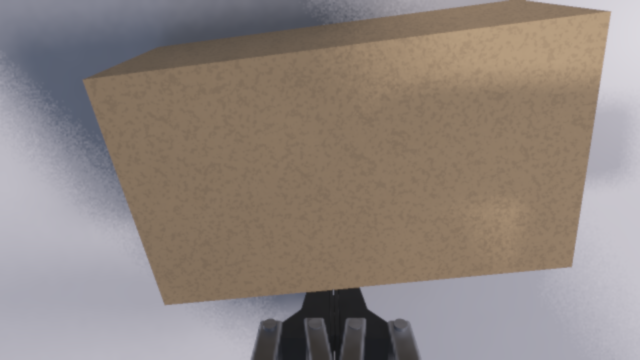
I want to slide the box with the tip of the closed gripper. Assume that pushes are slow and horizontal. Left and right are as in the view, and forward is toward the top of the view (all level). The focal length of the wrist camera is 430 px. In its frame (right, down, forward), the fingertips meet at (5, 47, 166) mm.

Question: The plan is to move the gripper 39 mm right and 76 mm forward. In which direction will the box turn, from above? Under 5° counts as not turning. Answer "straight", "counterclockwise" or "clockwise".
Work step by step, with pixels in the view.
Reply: The push goes from (333, 300) to (462, 110).
In the view, it goes mostly up.
The center of mass is at (346, 147). Projected to the push's height, it's at (344, 133).
The push's line passes right of the center of mass.
Pushing up, right of the center of mass, turns it counterclockwise.
Answer: counterclockwise
